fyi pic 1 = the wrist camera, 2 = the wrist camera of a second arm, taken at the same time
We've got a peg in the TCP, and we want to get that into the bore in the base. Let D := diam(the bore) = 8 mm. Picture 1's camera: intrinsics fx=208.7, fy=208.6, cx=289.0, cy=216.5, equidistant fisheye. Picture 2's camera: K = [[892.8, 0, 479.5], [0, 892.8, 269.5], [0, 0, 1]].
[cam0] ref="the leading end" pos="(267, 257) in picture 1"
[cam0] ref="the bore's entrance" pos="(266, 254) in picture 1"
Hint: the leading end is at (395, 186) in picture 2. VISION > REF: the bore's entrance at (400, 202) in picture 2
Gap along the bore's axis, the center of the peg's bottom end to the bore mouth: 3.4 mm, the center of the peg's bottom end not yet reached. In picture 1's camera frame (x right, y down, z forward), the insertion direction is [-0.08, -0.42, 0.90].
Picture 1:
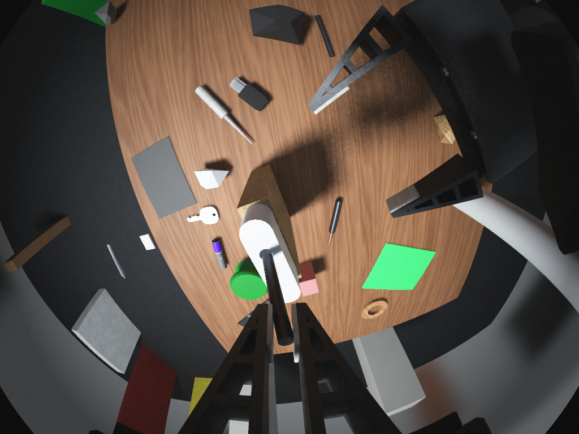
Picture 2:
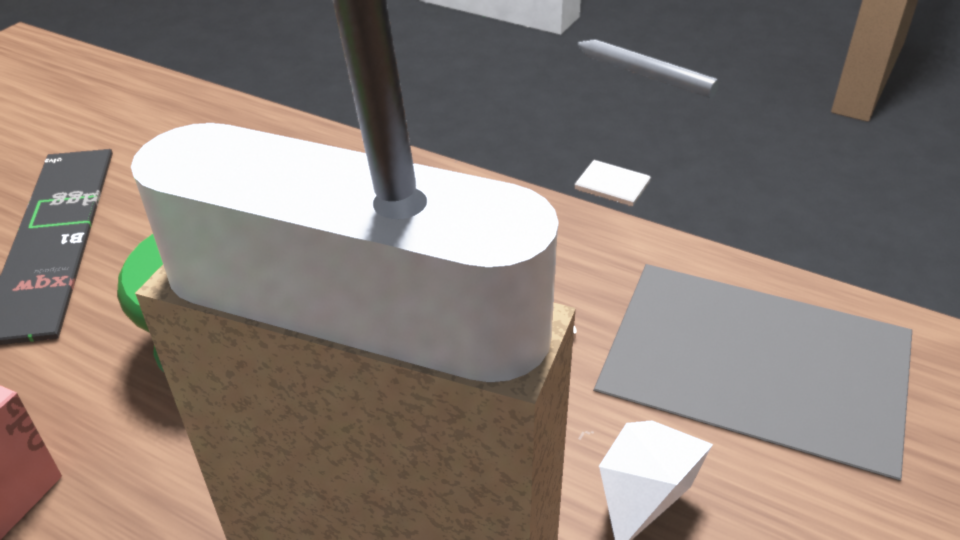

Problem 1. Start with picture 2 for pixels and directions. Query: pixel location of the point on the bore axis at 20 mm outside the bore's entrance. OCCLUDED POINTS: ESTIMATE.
(388, 79)

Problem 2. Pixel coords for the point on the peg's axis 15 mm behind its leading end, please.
(378, 100)

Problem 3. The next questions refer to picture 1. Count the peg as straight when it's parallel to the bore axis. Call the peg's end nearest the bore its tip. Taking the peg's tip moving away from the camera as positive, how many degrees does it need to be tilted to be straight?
-2°

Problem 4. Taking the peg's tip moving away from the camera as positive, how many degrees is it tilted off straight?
2°

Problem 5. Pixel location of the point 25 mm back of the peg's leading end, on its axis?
(273, 287)

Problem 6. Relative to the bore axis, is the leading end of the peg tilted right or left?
Left

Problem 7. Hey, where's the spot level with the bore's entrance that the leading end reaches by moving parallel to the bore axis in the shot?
(267, 254)

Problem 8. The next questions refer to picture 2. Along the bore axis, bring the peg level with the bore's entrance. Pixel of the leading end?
(396, 205)

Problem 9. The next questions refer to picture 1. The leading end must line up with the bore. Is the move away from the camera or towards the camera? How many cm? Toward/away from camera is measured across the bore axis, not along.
0.03 cm away

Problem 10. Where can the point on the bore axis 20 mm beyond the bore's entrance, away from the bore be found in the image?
(265, 277)

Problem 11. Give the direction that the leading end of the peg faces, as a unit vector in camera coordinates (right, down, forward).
[-0.20, -0.39, 0.90]
